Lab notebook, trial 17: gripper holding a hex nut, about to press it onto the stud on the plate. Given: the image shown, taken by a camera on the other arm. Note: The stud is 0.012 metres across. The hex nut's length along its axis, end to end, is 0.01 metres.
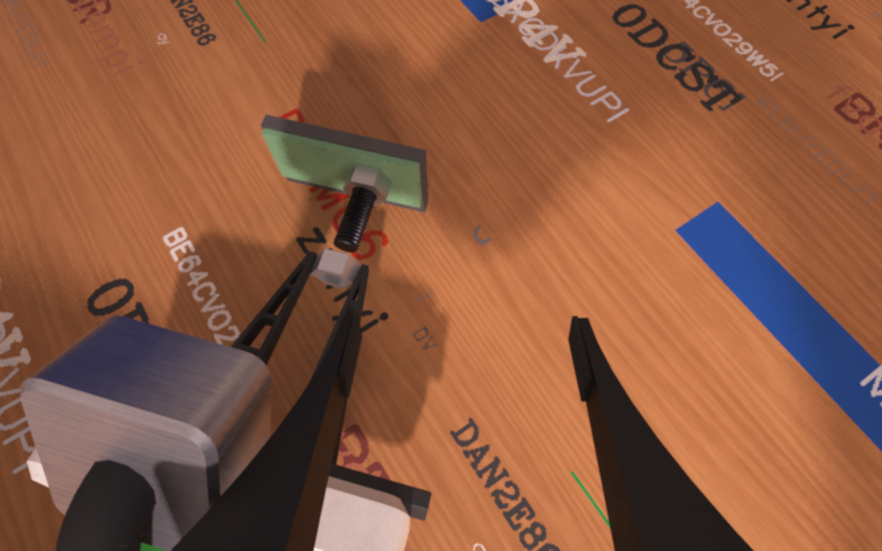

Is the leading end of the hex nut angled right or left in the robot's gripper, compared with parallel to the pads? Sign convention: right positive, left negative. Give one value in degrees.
0
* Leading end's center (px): (340, 259)
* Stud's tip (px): (345, 247)
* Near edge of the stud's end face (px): (346, 242)
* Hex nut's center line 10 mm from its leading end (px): (333, 279)
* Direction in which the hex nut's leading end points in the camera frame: [0.26, -0.89, 0.37]
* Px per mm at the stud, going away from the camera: 0.8
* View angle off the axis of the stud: 69°
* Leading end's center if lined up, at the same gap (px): (340, 259)
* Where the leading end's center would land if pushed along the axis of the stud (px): (345, 247)
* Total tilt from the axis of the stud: 0°
